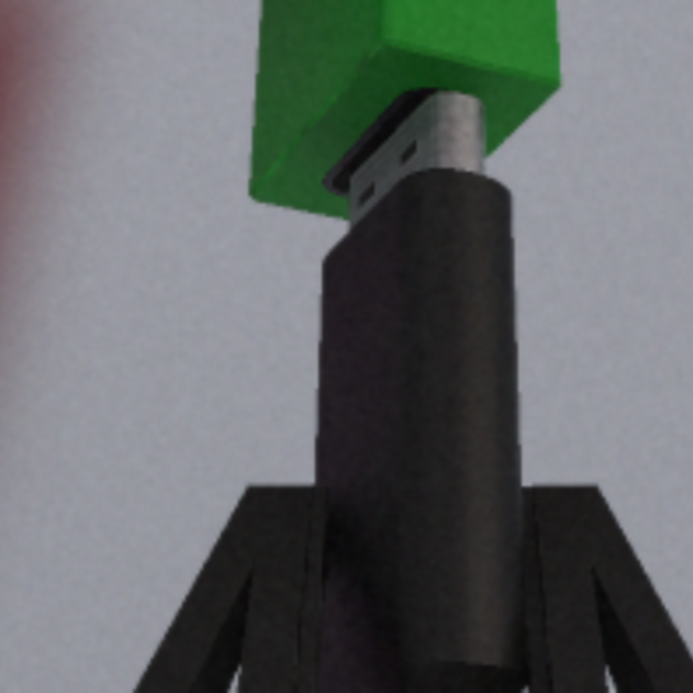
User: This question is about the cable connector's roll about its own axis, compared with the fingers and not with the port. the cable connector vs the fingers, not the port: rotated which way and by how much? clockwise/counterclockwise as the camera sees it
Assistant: clockwise, 26°
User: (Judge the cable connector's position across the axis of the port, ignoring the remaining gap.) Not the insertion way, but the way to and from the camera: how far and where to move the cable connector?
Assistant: 3 mm farther from the camera
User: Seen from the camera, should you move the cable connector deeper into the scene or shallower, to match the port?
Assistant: Deeper
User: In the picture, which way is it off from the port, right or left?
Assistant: right
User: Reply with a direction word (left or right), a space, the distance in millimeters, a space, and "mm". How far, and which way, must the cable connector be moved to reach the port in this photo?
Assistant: left 1 mm
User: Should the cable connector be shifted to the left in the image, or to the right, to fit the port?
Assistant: It should be shifted to the left.
